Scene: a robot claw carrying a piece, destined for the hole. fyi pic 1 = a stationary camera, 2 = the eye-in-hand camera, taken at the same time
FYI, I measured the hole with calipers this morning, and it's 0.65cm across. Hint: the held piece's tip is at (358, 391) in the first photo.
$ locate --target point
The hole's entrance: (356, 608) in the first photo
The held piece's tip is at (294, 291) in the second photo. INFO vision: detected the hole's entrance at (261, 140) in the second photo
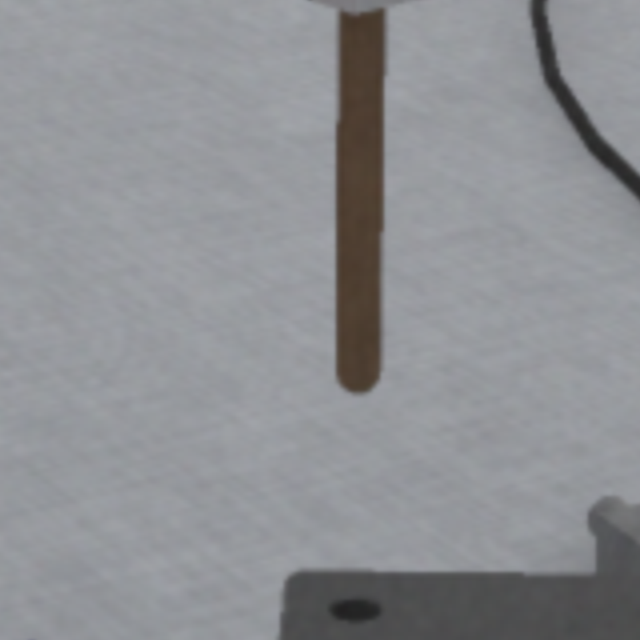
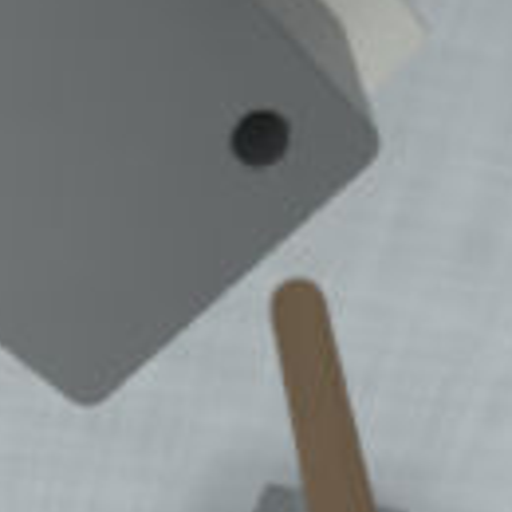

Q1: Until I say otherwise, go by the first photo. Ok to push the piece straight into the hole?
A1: Yes. It's lined up and straight, so push it straight in.
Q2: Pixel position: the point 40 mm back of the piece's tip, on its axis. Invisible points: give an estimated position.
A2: (361, 76)
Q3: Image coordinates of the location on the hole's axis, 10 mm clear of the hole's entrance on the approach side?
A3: (356, 537)
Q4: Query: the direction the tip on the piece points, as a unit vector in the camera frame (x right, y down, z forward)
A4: [-0.04, 0.91, 0.42]
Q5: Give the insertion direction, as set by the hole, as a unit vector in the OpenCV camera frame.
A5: [-0.04, 0.91, 0.42]
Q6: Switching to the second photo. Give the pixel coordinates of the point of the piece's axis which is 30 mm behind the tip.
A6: (337, 487)
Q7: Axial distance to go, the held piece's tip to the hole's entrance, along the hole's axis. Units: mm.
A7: 29.9 mm
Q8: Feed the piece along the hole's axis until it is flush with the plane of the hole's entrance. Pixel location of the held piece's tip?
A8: (261, 140)
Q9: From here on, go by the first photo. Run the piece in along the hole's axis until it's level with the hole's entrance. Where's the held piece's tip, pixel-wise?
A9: (356, 608)
